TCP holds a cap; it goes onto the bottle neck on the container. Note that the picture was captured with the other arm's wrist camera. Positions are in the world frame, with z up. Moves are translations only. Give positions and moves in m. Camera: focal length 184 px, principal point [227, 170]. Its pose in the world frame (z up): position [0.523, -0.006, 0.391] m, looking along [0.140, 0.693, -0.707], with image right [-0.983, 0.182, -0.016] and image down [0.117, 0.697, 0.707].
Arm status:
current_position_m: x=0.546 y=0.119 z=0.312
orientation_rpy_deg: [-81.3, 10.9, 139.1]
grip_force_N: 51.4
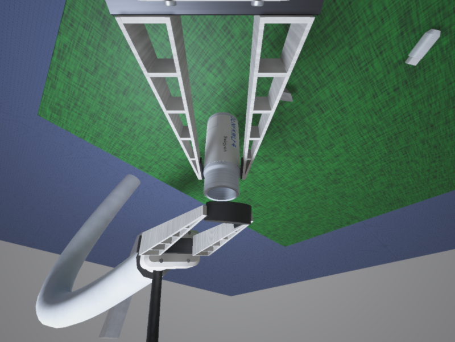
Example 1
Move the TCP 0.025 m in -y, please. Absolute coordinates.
x=0.546 y=0.094 z=0.312
